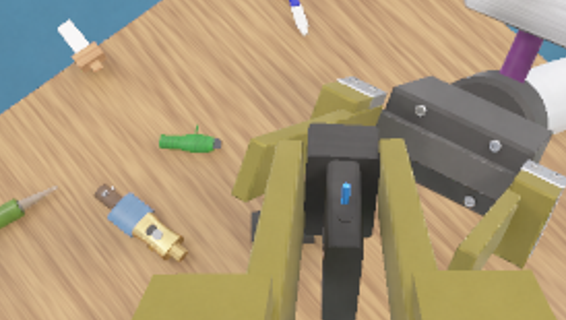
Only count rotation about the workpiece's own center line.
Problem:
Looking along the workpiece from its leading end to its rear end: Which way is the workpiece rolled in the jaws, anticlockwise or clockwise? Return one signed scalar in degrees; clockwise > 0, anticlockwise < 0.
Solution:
-5
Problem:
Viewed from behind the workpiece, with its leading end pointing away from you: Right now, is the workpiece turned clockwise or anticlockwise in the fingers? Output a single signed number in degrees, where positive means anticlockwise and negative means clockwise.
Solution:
-5
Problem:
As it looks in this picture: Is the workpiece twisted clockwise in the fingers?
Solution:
Yes
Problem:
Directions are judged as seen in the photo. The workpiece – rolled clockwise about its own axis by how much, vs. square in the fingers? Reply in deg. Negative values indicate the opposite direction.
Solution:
5
